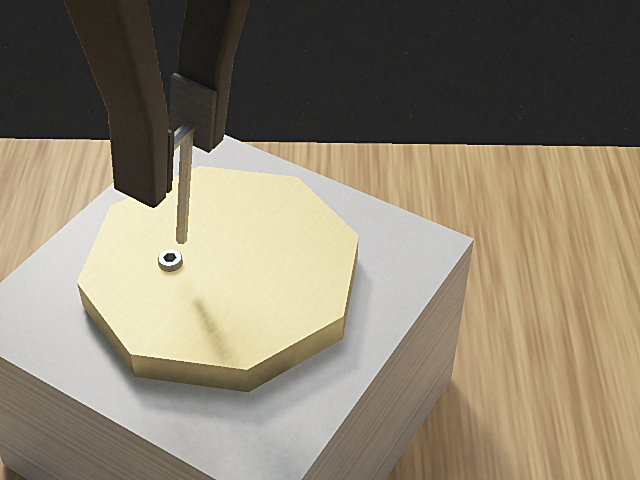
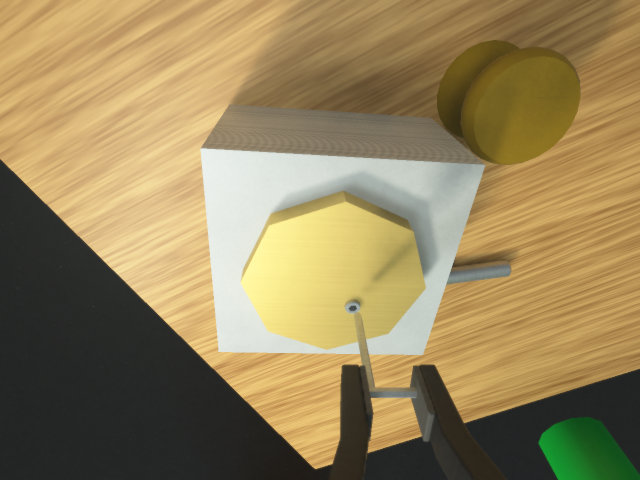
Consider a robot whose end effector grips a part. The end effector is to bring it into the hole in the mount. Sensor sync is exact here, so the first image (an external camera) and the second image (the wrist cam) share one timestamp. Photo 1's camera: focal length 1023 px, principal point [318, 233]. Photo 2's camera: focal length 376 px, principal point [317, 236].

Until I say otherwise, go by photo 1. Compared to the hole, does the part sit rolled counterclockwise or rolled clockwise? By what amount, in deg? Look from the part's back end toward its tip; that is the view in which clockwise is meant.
Unclear from this view: somewhere between 3 deg clockwise and 27 deg counterclockwise. I'd look again from closer, or from another side.

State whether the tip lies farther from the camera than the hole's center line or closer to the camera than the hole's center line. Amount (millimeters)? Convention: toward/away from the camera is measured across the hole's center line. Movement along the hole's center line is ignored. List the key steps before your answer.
Photo 1: tip at [181, 240], hole at [169, 257]
Photo 2: tip at [357, 315], hole at [353, 308]
Let g be the gap along the axis, d the offset away from photo 1's camera, and s the offset to the right in photo 1
s ≈ 3.9 mm
In photo 1 it looks 4.1 mm out along the axis: 0.69 g + 0.72 d - 0.01 s = 4.1
In photo 2 it looks 1.4 mm across the axis (right is positive): -0.88 d - 0.47 s = 1.4
Solving: g = 9.8 mm, d = -3.7 mm
So: 3.7 mm closer

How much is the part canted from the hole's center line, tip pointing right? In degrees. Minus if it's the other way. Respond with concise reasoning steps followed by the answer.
Tip at [181, 240]
30 mm back along its center line: [185, 162]
If it were straight, that would be at [171, 160]
The difference has a component of 13.8 px right
At about 3.89 px/mm, that's 13.8 / 3.89 = 3.5 mm
Its back end leans asin(3.5 / 30) = 7° that way, so its tip points left
So: -7

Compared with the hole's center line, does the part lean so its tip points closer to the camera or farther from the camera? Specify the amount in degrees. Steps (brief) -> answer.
If it were straight, the part would be seen about 45° from end-on
It's seen about 42° from end-on
Its back end leans 45 - 42 = 3° closer to the camera, so its tip points farther from the camera
So: 3 deg farther

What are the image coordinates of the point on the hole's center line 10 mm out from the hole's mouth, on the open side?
[166, 233]

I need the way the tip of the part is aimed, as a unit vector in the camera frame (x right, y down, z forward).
[-0.13, 0.68, 0.72]

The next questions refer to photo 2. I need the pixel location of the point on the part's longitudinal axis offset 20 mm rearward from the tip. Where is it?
[363, 347]

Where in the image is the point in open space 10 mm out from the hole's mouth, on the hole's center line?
[355, 324]

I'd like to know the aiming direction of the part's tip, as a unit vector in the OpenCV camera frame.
[-0.01, -0.42, 0.91]

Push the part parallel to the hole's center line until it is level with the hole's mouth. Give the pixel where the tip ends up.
[354, 299]

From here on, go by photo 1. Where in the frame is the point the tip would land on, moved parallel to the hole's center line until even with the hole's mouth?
[184, 264]
